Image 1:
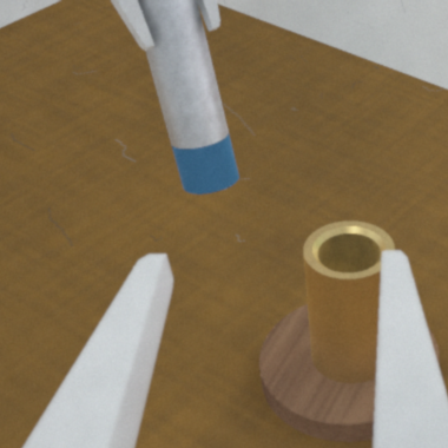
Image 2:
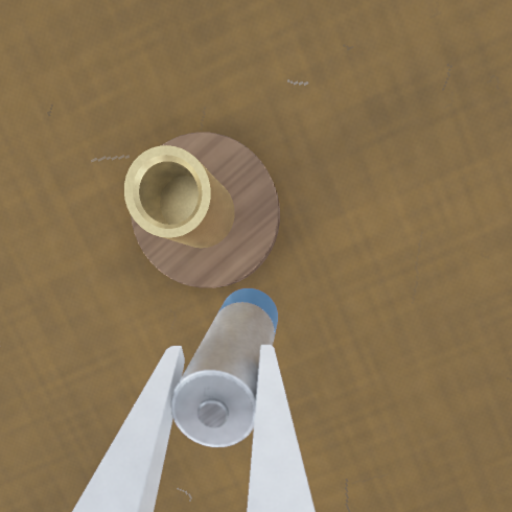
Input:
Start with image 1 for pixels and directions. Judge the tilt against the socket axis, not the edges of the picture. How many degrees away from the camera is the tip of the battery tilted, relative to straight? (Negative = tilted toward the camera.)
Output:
-13°

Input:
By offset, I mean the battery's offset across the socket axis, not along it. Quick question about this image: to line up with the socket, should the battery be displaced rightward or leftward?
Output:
It should be displaced rightward.

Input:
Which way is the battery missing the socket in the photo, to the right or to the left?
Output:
It's missing it to the left.

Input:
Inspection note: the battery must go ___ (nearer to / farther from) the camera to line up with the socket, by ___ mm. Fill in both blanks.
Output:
Nearer to, 20 mm

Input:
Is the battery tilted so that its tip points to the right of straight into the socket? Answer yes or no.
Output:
yes
